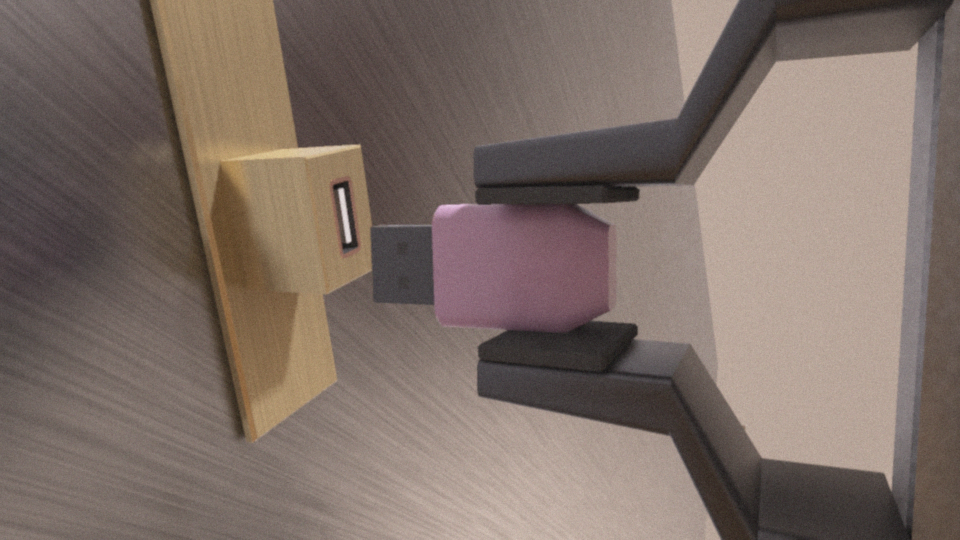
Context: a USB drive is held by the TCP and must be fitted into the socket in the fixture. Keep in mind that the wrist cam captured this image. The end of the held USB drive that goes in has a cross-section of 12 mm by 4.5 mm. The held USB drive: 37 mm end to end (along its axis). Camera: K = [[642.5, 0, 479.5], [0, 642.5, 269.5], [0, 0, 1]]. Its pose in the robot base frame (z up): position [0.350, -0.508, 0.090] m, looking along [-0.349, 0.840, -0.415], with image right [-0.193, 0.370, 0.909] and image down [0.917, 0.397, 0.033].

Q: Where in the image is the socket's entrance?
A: (345, 217)

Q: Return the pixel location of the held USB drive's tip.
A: (377, 263)

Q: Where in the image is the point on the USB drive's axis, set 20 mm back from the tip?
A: (496, 265)

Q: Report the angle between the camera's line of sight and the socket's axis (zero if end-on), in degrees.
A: 54

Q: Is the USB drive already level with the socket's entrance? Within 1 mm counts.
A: No

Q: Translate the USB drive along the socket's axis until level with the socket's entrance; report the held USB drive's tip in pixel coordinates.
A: (319, 261)

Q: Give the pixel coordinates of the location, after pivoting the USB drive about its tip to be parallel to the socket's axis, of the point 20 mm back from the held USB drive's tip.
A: (493, 267)

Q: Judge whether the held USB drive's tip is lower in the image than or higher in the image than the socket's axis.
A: Lower

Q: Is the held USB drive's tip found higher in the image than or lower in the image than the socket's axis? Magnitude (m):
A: 0.0077 m lower

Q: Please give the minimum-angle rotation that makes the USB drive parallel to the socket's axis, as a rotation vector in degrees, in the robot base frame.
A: [3, 2, 0]

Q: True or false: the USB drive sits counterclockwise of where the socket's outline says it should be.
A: False.

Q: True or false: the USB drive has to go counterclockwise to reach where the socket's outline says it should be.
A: True.

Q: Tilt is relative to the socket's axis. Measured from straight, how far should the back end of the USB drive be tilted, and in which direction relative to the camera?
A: 3°, toward the camera

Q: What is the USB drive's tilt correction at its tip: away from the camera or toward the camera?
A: The tip needs 3° away from the camera.

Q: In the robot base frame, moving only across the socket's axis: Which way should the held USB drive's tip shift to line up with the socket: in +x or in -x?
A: -x

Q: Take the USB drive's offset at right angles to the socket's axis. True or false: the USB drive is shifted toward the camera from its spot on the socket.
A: True

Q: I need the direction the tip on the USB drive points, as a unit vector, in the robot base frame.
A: [0.04, -0.05, -1.00]
